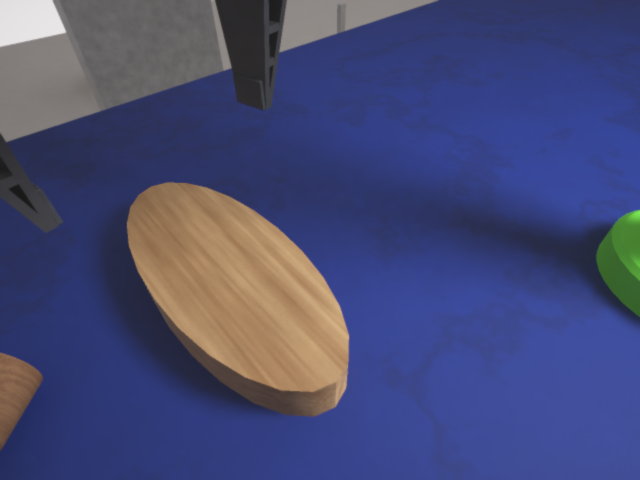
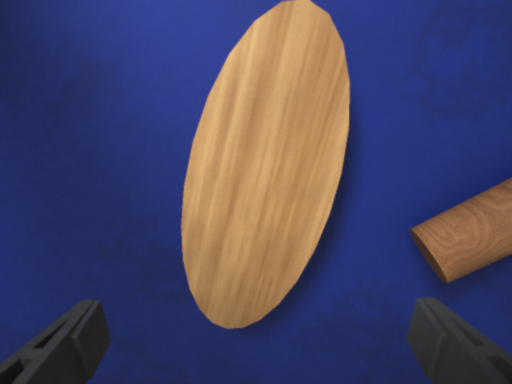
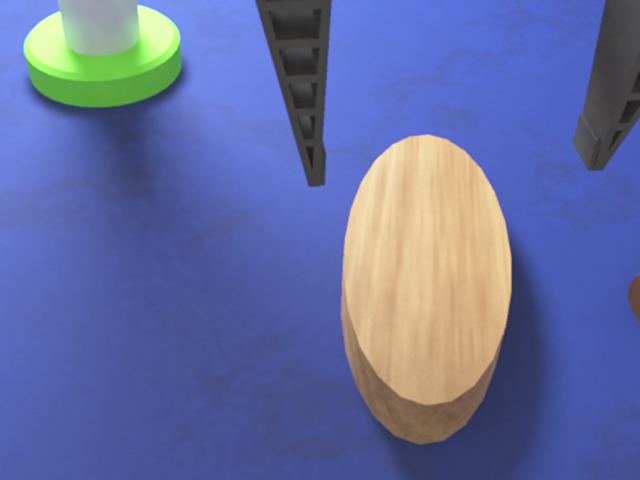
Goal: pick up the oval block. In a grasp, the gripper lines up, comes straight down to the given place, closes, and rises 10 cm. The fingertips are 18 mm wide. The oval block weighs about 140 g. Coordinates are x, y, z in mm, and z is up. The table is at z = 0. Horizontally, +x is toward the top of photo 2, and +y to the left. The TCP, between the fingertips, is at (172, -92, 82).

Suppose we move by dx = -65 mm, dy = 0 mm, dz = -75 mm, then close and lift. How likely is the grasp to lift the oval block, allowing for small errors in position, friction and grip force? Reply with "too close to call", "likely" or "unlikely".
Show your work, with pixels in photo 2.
Open fingertips: (178, 305) and (334, 304)
Their height above the table: 7 mm
Way in: clear.
The fingers overlap it by 17 mm from their tips.
They meet a corner or a slope.
That's too steep for friction to hold.
Answer: unlikely
